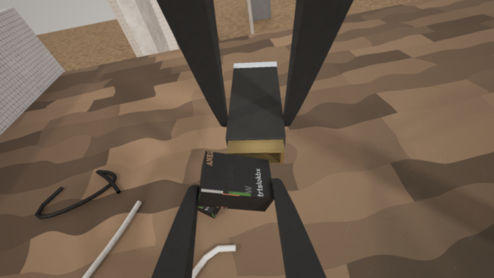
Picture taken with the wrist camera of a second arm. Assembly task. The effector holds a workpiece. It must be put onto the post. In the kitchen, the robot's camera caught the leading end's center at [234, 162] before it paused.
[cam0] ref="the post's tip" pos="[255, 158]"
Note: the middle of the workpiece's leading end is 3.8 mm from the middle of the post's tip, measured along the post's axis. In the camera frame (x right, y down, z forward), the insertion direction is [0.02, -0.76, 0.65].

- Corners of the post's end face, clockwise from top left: [226, 153], [284, 152], [283, 163], [229, 164]
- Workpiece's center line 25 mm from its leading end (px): [235, 196]
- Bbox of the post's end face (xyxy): [226, 152, 284, 164]
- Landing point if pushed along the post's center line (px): [235, 158]
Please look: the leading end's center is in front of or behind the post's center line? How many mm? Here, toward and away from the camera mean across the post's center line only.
Behind, 1 mm
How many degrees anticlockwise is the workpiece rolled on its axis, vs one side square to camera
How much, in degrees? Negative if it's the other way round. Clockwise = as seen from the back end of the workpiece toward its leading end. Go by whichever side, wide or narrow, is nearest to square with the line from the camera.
-15
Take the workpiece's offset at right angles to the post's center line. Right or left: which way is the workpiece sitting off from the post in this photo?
left
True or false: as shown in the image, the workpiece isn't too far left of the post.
False
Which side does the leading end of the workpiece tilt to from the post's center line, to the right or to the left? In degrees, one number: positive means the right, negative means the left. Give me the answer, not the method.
-4
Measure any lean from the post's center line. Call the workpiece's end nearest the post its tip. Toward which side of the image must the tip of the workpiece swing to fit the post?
Right
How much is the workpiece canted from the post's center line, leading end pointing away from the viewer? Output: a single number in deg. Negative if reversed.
4
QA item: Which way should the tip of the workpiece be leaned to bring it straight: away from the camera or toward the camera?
The tip should be leaned 4° toward the camera.
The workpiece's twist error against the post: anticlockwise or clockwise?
The twist error is clockwise.
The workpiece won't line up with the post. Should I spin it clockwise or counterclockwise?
Spin it 20° counterclockwise.
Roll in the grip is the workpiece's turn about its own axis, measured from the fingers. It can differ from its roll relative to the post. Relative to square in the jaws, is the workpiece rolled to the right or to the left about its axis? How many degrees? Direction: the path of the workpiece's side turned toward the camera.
Right, 20°
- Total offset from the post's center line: 14 mm
